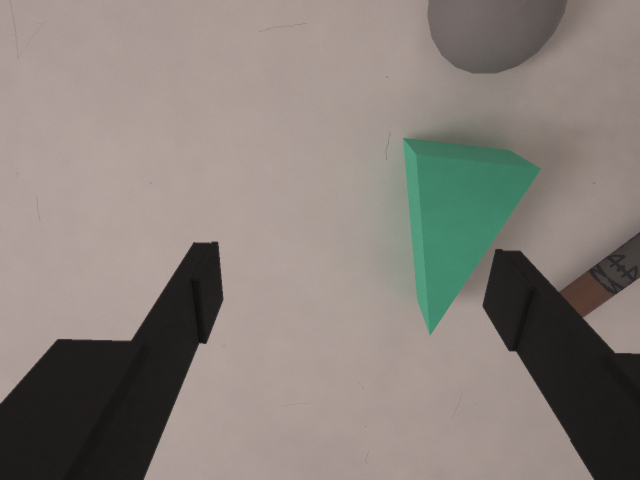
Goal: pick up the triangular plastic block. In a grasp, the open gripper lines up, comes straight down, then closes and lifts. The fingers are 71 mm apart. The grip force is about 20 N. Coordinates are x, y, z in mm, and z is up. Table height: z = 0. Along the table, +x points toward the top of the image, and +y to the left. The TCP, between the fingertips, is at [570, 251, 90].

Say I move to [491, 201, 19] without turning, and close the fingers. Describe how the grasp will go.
The fingers miss it, and close on air.

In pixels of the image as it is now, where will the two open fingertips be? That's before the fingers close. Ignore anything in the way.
[368, 337] and [509, 341]

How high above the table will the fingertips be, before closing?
19 mm
